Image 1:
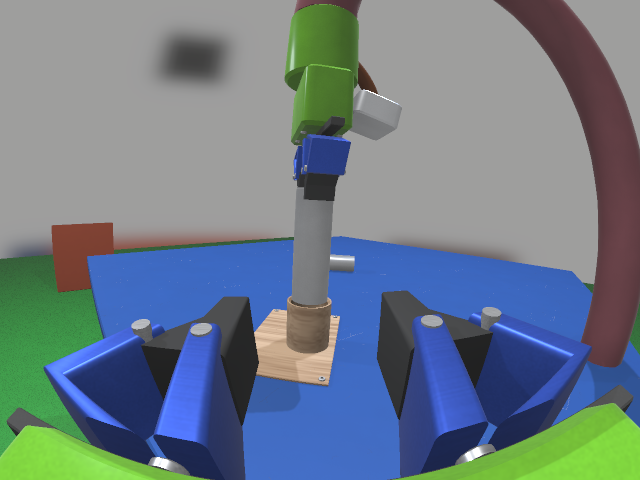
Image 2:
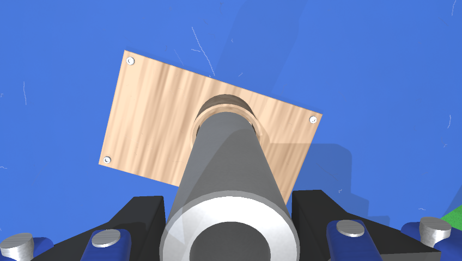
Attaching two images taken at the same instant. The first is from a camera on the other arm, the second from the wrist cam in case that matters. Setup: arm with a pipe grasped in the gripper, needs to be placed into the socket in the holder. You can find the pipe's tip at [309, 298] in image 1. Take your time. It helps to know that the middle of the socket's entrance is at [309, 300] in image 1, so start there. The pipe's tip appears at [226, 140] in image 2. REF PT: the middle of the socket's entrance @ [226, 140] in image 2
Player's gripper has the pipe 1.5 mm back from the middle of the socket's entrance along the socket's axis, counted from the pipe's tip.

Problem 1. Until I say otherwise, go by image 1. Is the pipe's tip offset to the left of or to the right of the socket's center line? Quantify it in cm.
left, 0.01 cm
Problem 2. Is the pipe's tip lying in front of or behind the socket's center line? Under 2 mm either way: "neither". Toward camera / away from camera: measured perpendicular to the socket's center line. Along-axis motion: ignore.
neither
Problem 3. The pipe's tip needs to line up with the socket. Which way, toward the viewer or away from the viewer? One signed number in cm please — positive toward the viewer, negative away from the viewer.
-0.01
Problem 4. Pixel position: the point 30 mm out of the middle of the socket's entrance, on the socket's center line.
[311, 268]
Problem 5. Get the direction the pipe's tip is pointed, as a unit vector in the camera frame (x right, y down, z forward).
[-0.06, 0.99, 0.12]
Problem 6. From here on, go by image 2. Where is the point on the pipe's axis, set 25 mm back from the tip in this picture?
[226, 155]
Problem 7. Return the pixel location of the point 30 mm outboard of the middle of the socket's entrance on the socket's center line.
[226, 157]
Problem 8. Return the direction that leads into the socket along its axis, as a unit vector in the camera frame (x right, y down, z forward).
[-0.03, -0.25, 0.97]
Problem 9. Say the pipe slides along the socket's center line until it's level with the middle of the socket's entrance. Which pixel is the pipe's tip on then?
[226, 140]
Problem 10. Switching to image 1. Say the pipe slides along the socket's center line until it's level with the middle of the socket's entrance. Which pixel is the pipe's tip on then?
[309, 300]
